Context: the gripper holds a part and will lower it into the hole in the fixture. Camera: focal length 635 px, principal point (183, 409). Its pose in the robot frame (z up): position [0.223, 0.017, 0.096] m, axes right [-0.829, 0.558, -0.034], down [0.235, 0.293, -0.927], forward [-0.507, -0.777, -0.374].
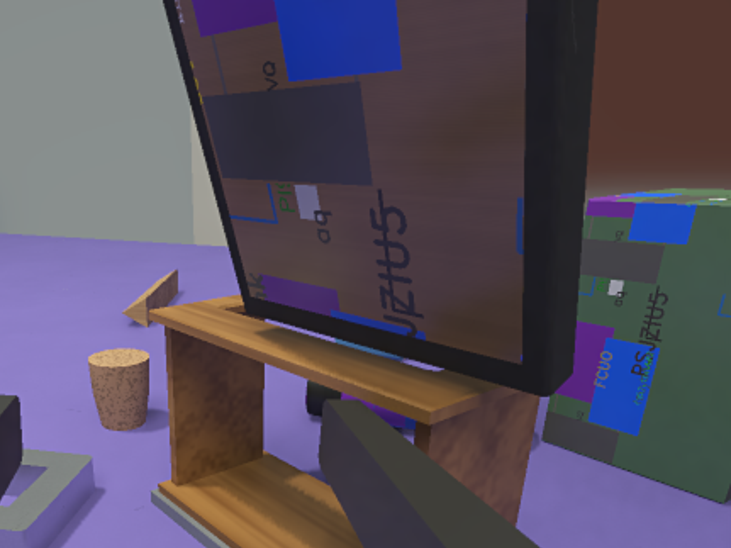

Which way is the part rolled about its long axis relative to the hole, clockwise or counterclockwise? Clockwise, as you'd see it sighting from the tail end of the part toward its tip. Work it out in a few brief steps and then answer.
Across its tip, its midline runs from (256, 304) to (562, 385)
Matched to the hole, that would run from (263, 299) to (553, 393)
So it's rolled about 4° counterclockwise
=> counterclockwise

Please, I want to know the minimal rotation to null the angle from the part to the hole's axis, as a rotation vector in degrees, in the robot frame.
[3, -20, 0]

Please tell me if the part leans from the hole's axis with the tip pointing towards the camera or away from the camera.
away

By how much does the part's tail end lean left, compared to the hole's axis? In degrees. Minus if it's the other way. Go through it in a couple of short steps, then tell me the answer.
Tip at (377, 336)
50 mm back along its center line: (337, 38)
If it were straight, that would be at (403, 25)
The difference has a component of 66.8 px left
At about 7.01 px/mm, that's 66.8 / 7.01 = 9.5 mm
Its tail end leans asin(9.5 / 50) = 11° that way, so its tip points right
=> 11

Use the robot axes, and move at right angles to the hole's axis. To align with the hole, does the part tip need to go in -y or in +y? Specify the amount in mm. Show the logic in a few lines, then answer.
Move right ≈ -11.3 mm, along [-0.67, 0.75, 0.00]
Move away from the camera ≈ 22.4 mm, along [-0.75, -0.67, 0.00]
y: -11.3 × 0.75 + 22.4 × -0.67 = -23.5 mm
=> -y, 23.5 mm

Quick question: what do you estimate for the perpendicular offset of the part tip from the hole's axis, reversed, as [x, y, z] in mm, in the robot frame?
[-9.2, -23.3, 0.0]

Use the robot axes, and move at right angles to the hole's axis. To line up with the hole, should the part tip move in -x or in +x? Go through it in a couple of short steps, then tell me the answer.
Move right ≈ -11.3 mm, along [-0.67, 0.75, 0.00]
Move away from the camera ≈ 22.4 mm, along [-0.75, -0.67, 0.00]
x: -11.3 × -0.67 + 22.4 × -0.75 = -9.2 mm
=> -x

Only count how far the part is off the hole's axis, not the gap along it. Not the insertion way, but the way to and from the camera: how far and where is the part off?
22.4 mm too close to the camera

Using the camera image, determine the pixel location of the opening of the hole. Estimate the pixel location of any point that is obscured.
(321, 329)

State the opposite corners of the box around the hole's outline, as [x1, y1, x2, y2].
[218, 301, 465, 370]

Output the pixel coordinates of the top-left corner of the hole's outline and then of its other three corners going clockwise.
(218, 306), (245, 301), (465, 360), (434, 370)

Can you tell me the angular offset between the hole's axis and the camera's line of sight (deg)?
75 degrees

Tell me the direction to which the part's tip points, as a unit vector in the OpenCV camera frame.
[0.29, 0.78, 0.56]

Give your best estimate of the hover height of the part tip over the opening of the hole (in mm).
4.9 mm

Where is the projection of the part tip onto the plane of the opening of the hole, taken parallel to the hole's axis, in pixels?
(375, 361)
